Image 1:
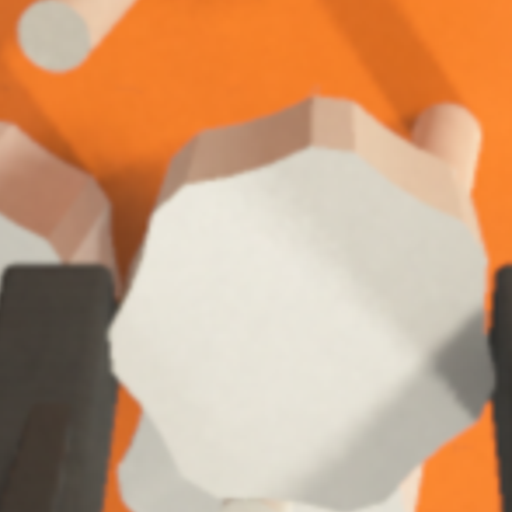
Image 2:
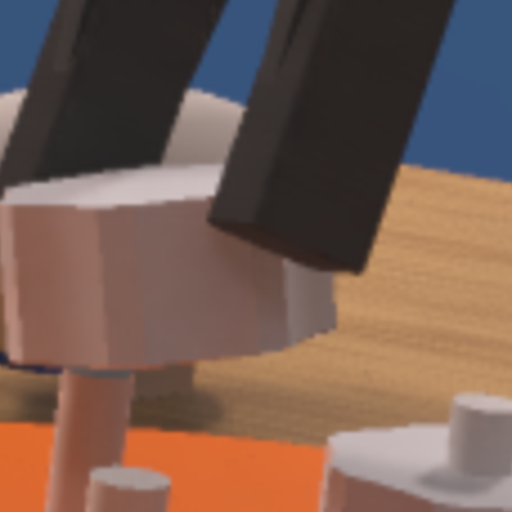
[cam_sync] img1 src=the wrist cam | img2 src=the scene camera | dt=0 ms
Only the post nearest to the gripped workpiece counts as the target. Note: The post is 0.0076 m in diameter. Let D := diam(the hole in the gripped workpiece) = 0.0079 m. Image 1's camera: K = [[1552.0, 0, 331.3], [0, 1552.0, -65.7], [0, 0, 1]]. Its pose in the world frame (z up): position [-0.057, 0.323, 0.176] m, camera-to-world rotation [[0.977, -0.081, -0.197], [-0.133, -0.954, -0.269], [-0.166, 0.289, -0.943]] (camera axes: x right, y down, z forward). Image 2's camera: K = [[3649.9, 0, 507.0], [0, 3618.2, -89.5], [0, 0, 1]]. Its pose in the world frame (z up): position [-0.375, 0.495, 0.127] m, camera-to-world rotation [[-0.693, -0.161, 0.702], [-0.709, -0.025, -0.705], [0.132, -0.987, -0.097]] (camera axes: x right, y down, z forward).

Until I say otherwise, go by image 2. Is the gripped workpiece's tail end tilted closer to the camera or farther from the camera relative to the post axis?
farther
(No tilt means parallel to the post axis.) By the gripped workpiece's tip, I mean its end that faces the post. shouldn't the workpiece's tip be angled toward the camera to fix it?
no
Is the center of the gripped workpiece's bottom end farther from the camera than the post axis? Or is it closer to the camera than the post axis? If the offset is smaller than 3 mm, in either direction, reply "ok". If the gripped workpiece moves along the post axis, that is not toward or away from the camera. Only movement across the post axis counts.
closer
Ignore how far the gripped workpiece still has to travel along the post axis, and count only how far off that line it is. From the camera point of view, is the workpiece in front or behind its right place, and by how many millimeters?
In front, 8.2 mm
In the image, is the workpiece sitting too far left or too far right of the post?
Right
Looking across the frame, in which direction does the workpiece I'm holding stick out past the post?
To the right.
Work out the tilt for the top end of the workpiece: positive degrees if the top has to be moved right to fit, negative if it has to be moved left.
+11°
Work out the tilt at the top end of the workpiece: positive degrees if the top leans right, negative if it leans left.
-11°
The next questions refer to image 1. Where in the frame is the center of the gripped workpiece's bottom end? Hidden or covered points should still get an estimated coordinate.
[308, 265]
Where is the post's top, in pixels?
[424, 231]
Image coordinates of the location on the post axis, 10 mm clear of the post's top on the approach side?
[412, 280]
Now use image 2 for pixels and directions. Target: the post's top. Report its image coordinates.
[98, 369]
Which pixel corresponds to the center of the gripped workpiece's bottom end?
[171, 340]
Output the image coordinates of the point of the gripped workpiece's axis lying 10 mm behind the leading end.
[164, 245]
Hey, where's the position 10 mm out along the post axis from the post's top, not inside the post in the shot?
[110, 278]
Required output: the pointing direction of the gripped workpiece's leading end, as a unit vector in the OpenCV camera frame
[0.07, 1.00, 0.04]
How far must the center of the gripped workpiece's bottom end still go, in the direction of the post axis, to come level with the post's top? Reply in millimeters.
5.9 mm
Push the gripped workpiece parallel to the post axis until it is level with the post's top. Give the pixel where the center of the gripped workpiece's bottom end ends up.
[164, 395]
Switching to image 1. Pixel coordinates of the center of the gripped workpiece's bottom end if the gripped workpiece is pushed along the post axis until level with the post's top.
[319, 236]
